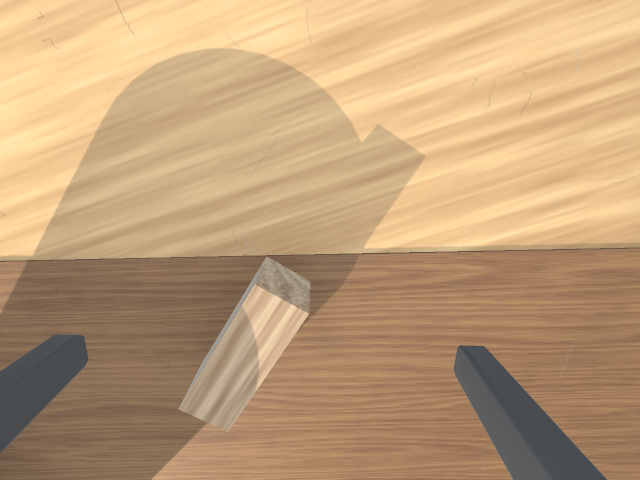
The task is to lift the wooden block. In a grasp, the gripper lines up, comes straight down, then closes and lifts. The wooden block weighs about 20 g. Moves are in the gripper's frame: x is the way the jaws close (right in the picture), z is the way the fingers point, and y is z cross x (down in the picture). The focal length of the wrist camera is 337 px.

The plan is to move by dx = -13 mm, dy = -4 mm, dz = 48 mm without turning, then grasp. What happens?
A finger catches its edge, and pushes it aside.
